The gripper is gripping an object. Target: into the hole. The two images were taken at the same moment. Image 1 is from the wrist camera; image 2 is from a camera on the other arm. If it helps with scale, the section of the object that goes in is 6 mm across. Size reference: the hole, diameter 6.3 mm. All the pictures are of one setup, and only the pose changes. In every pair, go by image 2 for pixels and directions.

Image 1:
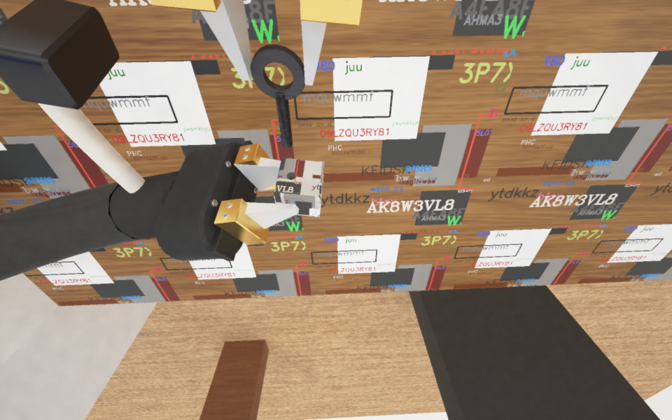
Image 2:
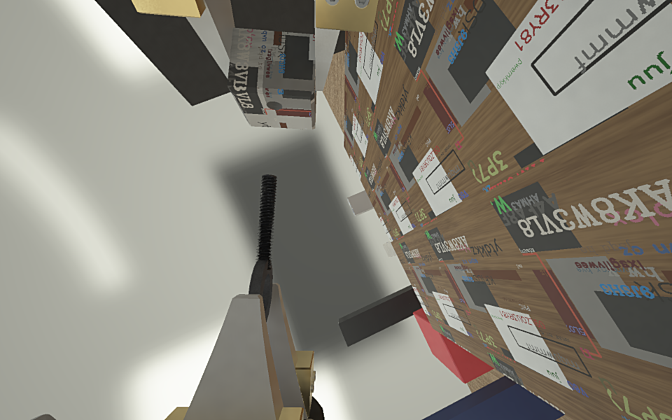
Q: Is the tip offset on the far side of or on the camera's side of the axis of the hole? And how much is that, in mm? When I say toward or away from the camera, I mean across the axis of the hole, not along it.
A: 0.0 mm

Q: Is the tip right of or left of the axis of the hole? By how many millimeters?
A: 0.0 mm

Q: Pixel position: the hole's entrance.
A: (274, 105)

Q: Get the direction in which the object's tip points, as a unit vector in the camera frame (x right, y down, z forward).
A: [0.02, -0.99, 0.17]

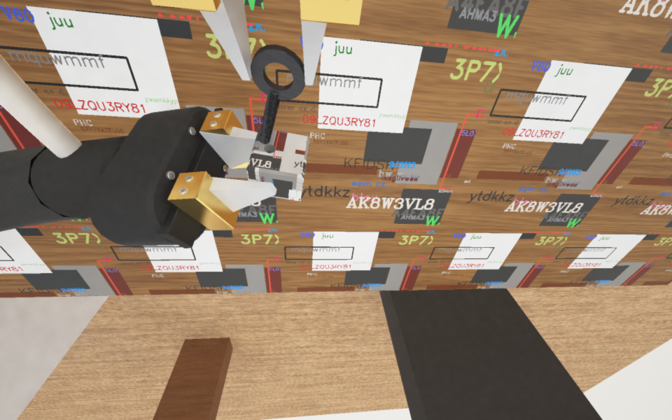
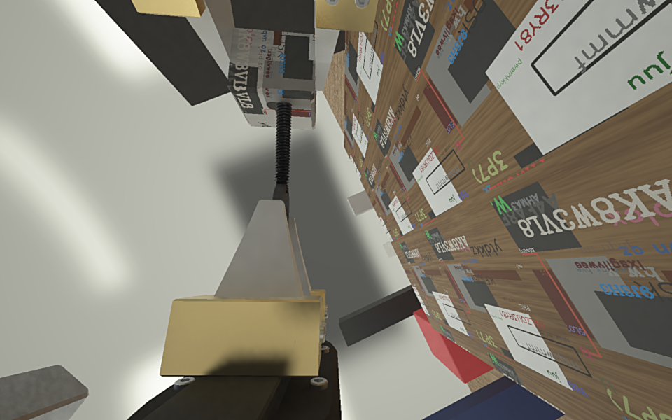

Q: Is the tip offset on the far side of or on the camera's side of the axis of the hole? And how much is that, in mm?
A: Camera's side, 4.5 mm

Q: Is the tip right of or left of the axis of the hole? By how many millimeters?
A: Right, 3.8 mm

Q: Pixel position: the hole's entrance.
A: (274, 105)

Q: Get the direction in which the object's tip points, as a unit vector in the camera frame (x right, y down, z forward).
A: [0.04, -1.00, -0.02]

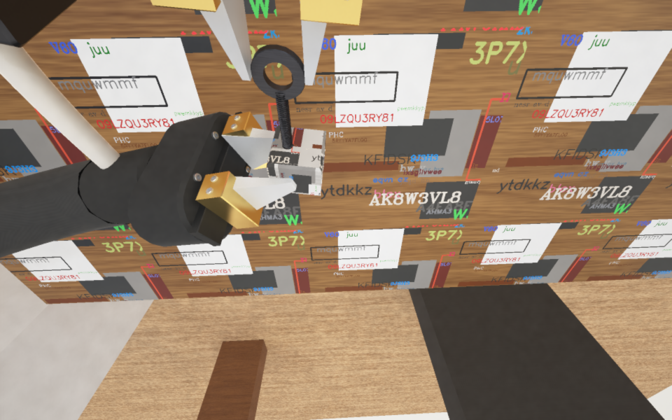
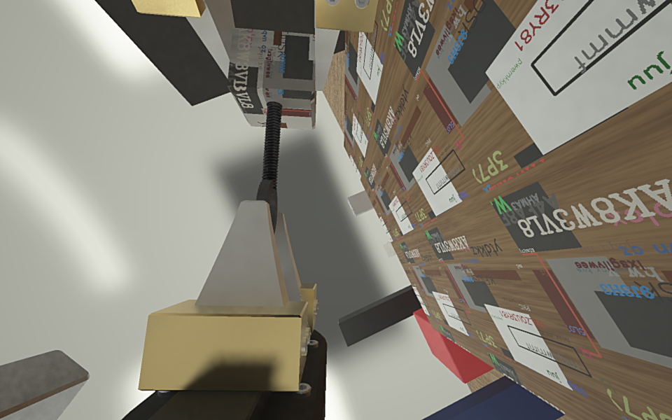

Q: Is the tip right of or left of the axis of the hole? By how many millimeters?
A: Right, 0.1 mm

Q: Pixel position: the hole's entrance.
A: (274, 105)

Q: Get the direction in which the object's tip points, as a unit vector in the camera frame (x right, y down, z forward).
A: [0.02, -0.98, 0.17]

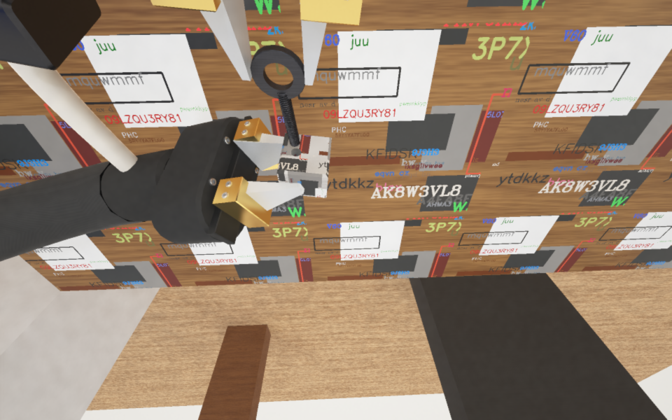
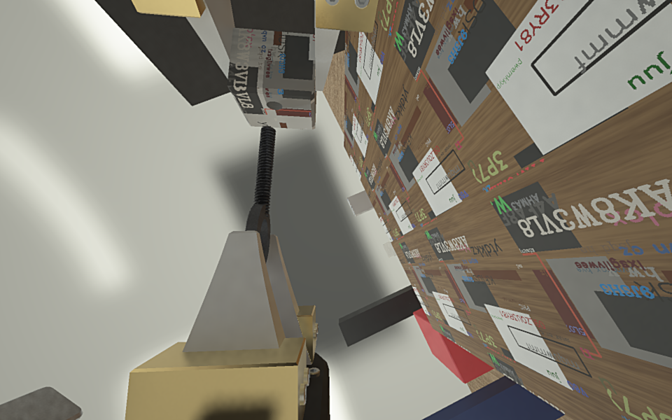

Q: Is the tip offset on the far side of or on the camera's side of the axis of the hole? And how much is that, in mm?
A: Far side, 0.7 mm

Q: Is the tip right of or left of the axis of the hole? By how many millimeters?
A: Left, 1.6 mm

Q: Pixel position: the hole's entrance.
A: (274, 105)

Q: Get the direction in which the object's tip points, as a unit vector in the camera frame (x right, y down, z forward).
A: [0.01, -0.96, 0.26]

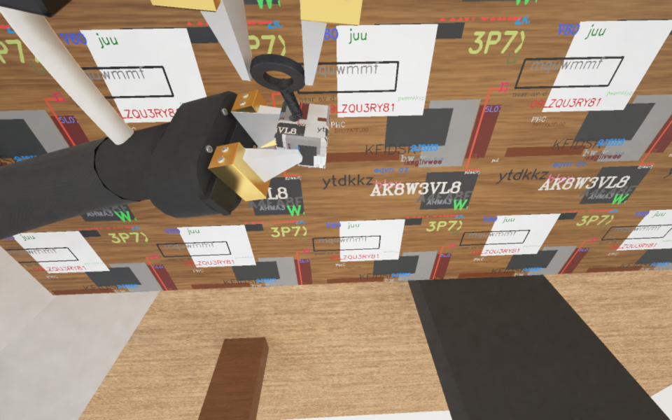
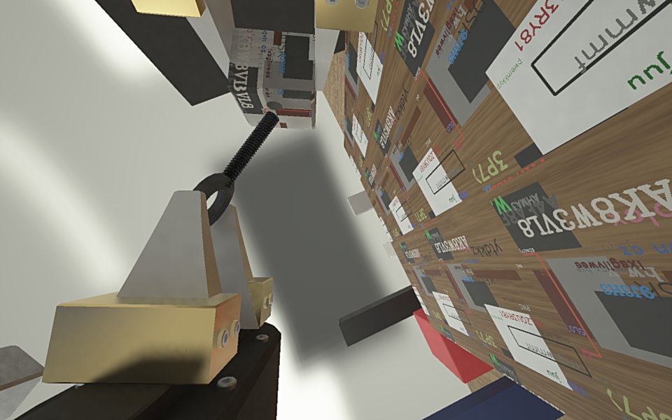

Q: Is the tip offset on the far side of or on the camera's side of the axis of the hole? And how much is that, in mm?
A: Far side, 2.5 mm

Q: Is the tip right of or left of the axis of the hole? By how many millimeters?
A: Left, 0.1 mm

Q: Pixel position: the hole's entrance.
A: (274, 105)

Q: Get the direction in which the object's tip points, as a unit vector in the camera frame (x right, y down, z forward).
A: [0.48, -0.84, 0.26]
